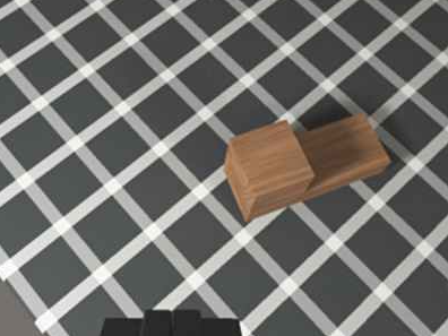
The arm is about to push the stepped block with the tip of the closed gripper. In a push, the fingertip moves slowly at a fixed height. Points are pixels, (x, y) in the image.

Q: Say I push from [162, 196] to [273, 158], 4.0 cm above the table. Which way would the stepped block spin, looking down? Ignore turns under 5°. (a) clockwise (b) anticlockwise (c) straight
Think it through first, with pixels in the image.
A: In the image, it goes mostly right.
The center of mass is at [290, 166]. Projected to the push's height, it's at [299, 149].
The push's line passes through the center of mass.
Pushing right, through the center of mass, slides it with almost no turn.
Answer: c
